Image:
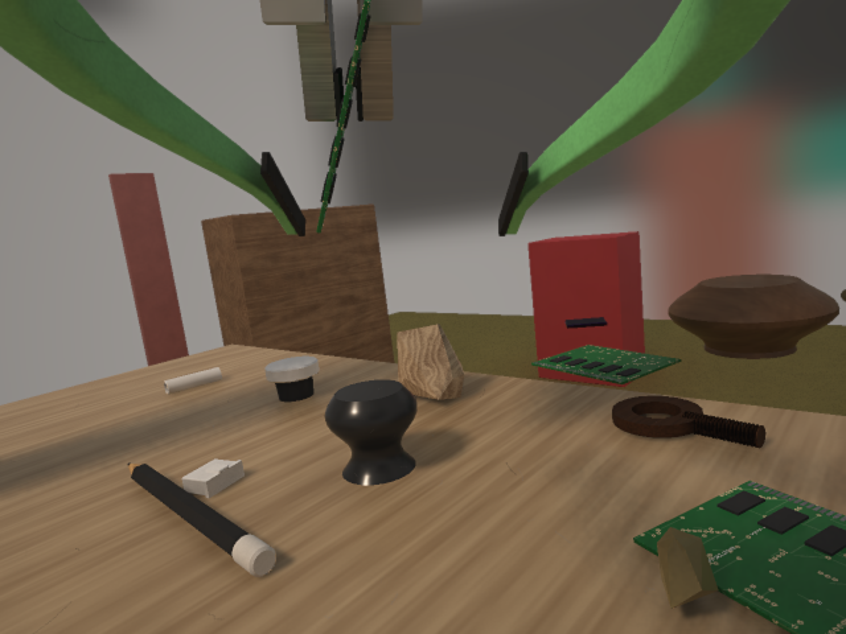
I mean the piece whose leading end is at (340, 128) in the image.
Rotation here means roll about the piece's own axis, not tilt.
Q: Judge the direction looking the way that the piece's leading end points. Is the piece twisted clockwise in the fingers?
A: No

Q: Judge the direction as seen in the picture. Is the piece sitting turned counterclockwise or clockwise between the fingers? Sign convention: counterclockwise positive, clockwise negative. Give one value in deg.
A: -16.2

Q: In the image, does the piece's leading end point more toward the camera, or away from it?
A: Toward
